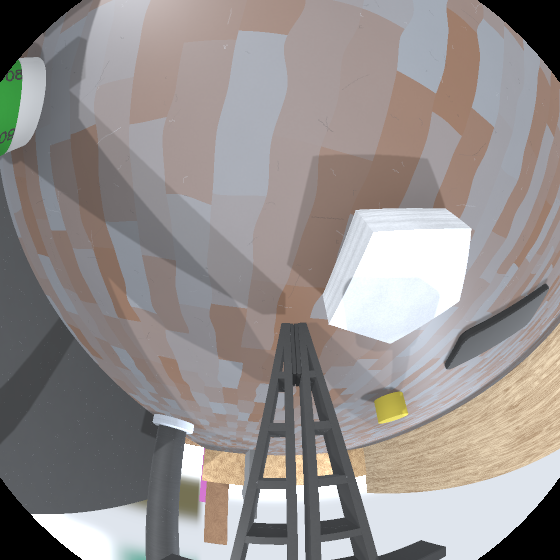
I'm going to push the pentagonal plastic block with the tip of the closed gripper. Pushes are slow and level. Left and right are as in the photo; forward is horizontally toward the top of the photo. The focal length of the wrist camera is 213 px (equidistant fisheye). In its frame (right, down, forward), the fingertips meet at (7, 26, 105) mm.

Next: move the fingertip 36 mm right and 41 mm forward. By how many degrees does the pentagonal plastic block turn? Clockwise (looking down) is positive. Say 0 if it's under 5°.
33

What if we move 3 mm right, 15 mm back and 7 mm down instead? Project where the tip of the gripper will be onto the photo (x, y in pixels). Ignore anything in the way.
(296, 336)

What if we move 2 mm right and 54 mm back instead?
(292, 375)

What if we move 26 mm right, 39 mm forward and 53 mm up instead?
(414, 403)

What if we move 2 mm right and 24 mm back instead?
(294, 355)

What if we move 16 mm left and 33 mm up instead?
(257, 394)
